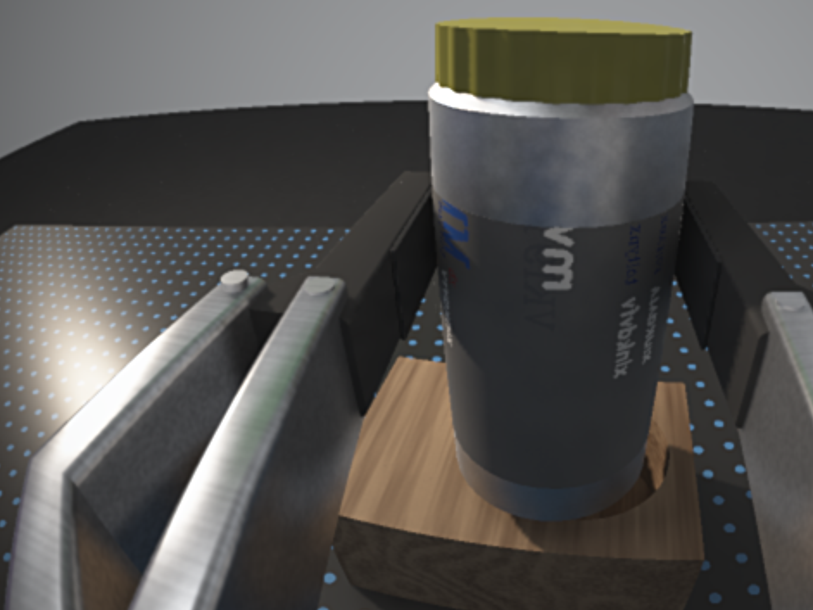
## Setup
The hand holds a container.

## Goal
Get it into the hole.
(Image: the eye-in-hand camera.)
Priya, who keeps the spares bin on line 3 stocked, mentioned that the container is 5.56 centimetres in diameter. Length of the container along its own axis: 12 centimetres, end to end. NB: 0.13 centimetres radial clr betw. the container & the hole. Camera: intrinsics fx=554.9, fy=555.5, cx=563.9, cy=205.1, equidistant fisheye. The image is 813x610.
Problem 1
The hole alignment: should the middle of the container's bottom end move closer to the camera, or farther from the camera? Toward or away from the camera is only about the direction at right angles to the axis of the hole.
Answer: farther

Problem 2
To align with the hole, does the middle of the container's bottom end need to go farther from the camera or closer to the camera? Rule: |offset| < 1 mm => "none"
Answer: farther
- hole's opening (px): (579, 448)
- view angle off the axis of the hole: 43 degrees
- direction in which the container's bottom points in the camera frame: [-0.03, 0.93, 0.37]
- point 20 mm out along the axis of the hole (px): (582, 403)
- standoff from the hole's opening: 7.9 mm
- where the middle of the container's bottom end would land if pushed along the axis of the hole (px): (549, 468)
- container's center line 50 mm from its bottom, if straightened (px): (554, 314)
